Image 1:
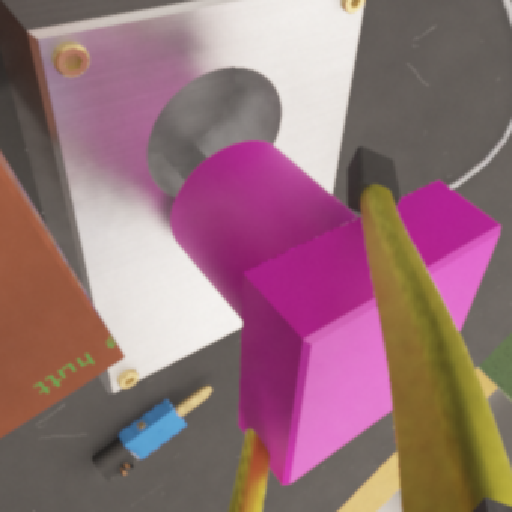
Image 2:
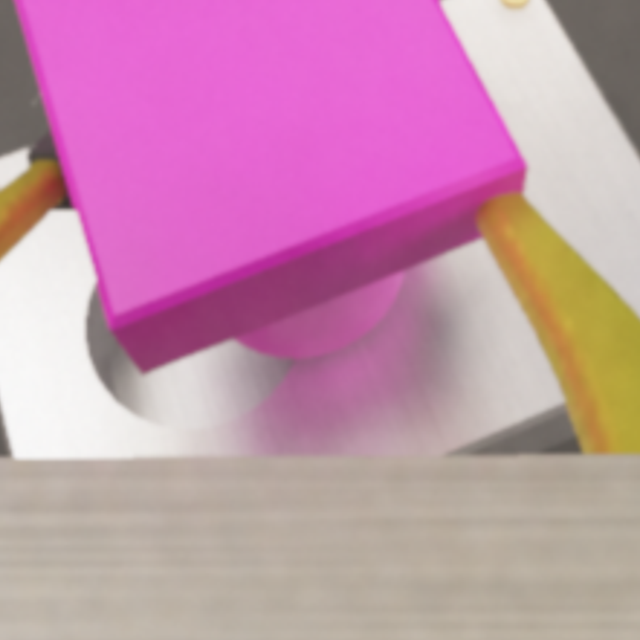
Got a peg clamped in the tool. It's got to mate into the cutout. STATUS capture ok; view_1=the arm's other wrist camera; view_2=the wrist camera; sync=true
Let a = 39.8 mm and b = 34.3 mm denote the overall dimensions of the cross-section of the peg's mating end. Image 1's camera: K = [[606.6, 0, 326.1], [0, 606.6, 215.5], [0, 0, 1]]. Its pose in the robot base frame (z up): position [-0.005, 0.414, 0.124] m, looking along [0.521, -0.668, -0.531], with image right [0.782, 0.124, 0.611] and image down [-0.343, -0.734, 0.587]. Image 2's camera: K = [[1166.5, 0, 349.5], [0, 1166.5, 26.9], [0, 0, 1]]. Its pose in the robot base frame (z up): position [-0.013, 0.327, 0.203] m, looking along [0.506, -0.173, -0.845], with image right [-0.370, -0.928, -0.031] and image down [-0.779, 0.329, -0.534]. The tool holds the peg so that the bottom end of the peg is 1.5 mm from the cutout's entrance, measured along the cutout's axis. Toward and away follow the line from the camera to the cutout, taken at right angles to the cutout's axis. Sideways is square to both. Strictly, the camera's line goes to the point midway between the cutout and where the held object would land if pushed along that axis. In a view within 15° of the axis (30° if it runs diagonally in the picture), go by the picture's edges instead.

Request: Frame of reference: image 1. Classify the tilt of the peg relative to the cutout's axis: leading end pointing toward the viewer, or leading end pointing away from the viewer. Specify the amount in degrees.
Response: 0°

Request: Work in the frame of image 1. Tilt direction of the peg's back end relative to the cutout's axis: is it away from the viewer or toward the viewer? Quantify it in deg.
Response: 0°

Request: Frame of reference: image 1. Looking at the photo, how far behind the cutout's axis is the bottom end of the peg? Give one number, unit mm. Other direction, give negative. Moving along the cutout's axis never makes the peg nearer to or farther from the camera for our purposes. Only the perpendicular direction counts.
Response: 17

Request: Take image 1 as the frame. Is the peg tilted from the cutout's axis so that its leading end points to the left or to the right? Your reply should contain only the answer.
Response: left

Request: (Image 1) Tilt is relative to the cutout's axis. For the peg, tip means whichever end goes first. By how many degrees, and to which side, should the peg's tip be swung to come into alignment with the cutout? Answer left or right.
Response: 2 degrees, right

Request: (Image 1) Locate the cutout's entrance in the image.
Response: (218, 137)

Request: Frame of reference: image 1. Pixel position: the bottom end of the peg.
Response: (230, 198)

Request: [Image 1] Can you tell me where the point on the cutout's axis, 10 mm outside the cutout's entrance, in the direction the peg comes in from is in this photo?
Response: (242, 161)

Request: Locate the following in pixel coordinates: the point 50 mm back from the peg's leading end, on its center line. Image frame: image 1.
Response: (363, 333)

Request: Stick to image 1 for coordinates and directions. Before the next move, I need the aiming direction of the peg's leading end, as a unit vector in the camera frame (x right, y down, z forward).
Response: [-0.63, -0.56, 0.54]

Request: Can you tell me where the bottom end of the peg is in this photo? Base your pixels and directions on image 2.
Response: (299, 253)

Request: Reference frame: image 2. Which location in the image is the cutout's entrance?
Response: (195, 314)

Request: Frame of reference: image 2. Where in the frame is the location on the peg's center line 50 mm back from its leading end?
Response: (260, 99)

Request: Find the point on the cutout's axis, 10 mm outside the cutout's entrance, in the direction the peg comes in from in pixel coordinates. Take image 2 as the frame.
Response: (185, 292)

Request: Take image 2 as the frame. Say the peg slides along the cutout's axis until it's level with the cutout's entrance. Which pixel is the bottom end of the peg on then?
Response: (299, 256)

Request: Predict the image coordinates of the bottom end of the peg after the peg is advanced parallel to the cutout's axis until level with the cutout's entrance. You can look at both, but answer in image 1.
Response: (227, 195)
